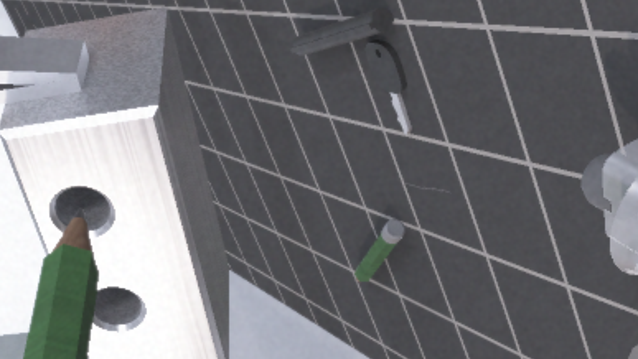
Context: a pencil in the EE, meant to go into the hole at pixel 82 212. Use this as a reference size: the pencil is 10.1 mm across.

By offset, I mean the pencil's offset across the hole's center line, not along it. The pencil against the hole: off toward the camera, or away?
toward the camera
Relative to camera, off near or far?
Near
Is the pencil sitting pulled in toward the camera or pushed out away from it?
Pulled in toward the camera, 16 mm.
